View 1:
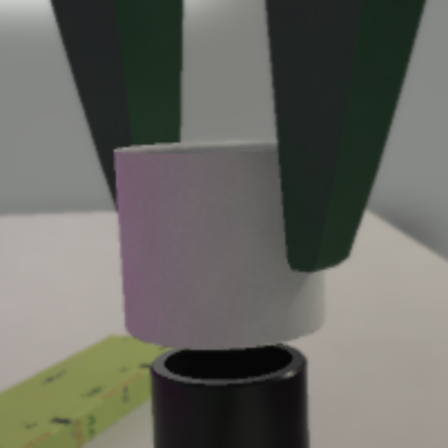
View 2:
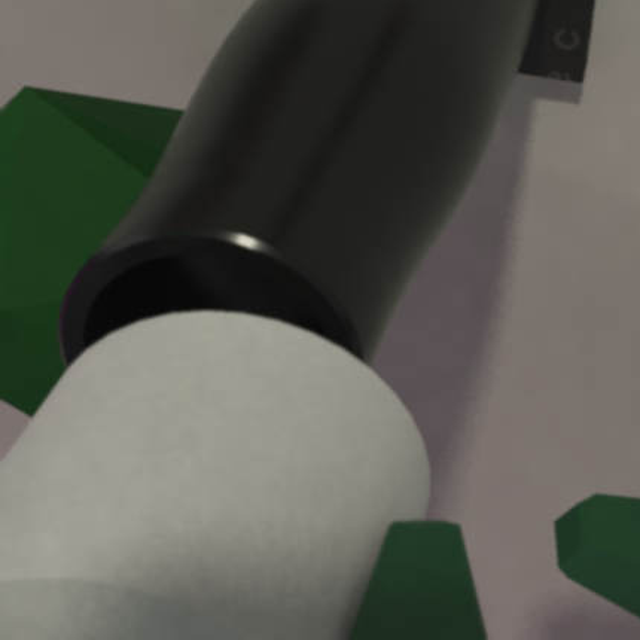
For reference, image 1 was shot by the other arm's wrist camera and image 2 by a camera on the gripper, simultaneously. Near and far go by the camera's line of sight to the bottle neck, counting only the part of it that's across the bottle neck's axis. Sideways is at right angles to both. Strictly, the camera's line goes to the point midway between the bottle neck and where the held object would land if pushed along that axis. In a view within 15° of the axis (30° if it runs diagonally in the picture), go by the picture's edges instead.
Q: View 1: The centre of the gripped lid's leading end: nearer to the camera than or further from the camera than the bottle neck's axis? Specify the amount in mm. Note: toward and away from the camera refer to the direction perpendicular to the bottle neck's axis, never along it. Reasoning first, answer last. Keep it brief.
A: View 1: leading end at [226, 321], bottle neck at [228, 359]
View 2: leading end at [240, 465], bottle neck at [210, 358]
Let g be the gap along the axis, d the offset away from view 1's camera, and s the offset to the right in view 1
s ≈ -0.1 mm
In view 1 it looks 5.8 mm out along the axis: 0.96 g + 0.29 d = 5.8
In view 2 it looks 6.2 mm across the axis (right is positive): -0.98 d + 0.2 s = 6.2
Solving: g = 8.0 mm, d = -6.3 mm
Final answer: Nearer, 6.3 mm
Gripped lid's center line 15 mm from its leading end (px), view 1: [222, 225]
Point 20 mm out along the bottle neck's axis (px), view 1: [223, 237]
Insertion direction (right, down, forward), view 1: [0.03, 0.98, 0.19]
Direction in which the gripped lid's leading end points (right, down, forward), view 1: [0.03, 0.98, 0.19]
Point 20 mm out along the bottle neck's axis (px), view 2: [110, 532]
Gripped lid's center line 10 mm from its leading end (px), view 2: [195, 558]
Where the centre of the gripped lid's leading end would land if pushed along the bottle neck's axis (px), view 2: [272, 401]
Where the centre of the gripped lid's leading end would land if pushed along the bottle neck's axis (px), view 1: [228, 371]
